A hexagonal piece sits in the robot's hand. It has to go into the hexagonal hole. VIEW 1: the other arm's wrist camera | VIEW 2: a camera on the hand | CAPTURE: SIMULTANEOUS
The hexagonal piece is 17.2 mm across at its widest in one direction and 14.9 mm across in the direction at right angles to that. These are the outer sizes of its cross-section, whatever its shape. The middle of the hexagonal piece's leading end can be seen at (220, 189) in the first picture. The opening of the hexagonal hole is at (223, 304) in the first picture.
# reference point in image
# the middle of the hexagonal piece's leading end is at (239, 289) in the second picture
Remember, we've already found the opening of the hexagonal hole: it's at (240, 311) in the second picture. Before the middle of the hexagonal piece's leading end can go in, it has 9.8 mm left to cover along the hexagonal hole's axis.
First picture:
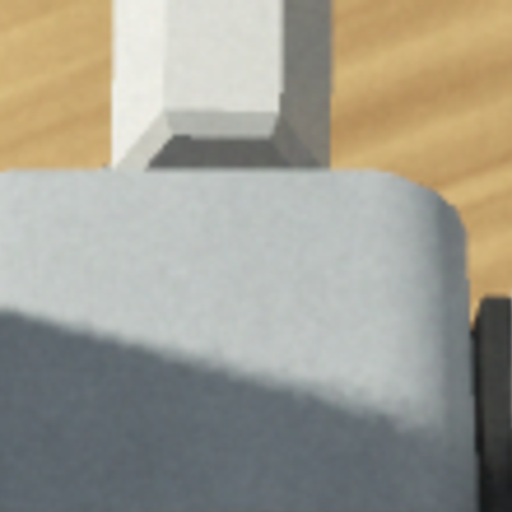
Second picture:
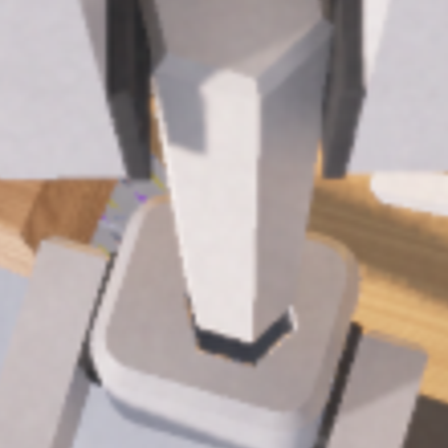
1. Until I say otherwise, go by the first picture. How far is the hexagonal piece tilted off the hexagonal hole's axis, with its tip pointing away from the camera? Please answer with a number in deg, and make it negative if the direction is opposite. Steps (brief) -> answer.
Tip at (220, 189)
10 mm back along its center line: (222, 65)
If it were straight, that would be at (218, 75)
The difference has a component of 10.4 px nearer to the camera
At about 10.12 px/mm, that's 10.4 / 10.12 = 1.0 mm
Its rear end leans asin(1.0 / 10) = 6° that way, so its tip points further from the camera
So: 6
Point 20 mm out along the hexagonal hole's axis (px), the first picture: (219, 72)
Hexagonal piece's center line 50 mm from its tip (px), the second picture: (237, 183)
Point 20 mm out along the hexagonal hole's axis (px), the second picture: (239, 265)
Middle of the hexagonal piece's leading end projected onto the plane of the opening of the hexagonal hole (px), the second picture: (239, 310)
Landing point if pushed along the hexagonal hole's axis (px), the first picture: (222, 304)
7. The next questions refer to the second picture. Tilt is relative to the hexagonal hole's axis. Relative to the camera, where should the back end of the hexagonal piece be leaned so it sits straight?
Away from the camera
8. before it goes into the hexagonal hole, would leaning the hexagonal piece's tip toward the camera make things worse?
no
